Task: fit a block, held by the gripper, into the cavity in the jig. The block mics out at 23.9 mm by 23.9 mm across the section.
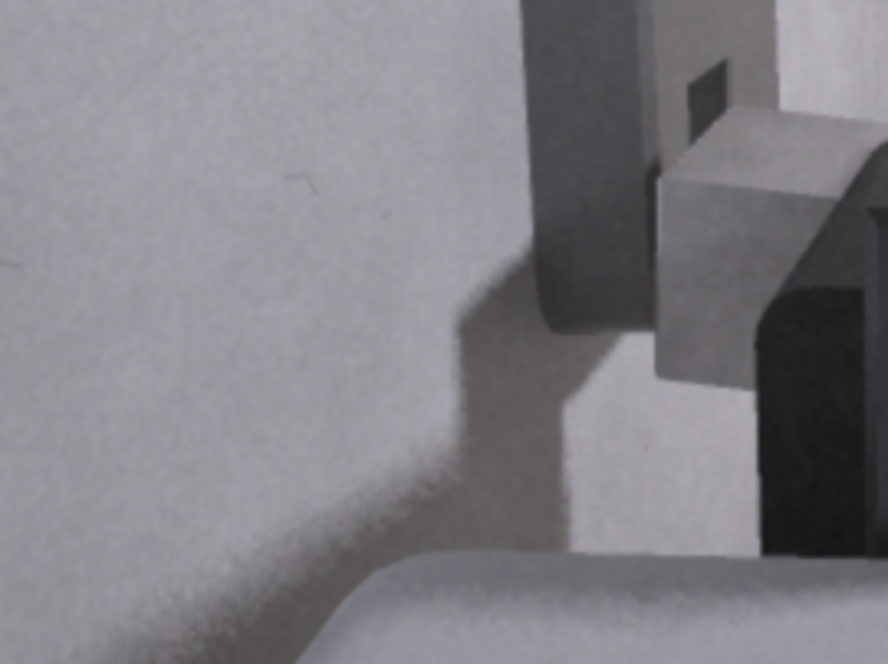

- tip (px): (693, 232)
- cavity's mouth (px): (714, 154)
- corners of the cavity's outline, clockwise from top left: (689, 89), (731, 58), (736, 209), (695, 262)
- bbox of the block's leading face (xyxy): [654, 110, 727, 370]
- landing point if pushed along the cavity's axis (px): (636, 233)
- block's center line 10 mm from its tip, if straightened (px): (778, 231)
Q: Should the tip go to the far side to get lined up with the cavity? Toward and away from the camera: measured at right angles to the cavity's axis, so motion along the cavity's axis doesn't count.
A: yes
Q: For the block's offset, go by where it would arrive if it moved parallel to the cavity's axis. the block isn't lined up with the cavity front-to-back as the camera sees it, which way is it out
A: forward, toward the camera
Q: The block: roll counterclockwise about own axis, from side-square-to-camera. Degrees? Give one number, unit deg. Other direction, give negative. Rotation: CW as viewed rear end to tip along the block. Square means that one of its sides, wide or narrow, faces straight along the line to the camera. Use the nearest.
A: 27
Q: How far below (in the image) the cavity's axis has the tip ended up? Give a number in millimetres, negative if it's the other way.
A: 10.2
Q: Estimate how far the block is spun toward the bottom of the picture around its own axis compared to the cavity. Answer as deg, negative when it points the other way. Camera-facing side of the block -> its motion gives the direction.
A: 7
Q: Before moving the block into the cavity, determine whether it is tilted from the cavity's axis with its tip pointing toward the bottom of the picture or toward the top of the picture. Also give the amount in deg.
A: up, 7°
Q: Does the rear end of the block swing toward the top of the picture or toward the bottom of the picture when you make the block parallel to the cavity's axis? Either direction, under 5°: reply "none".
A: up
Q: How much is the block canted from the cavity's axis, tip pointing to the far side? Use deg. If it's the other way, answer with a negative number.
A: 3
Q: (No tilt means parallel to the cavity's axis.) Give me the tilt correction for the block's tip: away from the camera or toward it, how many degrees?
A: Toward the camera, 3°
